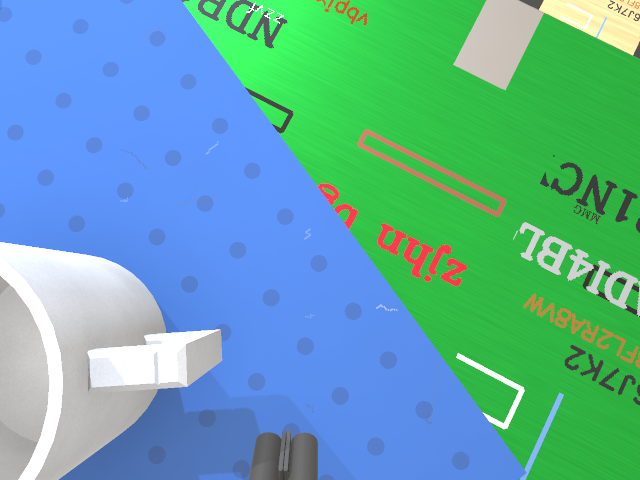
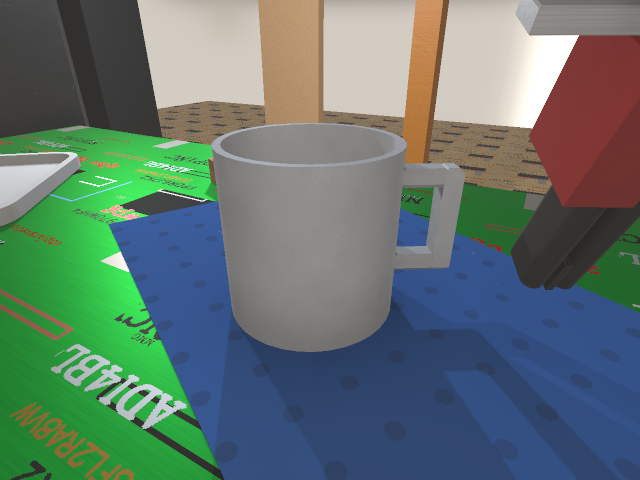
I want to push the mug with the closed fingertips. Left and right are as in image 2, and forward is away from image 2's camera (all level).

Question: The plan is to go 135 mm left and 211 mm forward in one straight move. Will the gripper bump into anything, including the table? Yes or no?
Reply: Yes
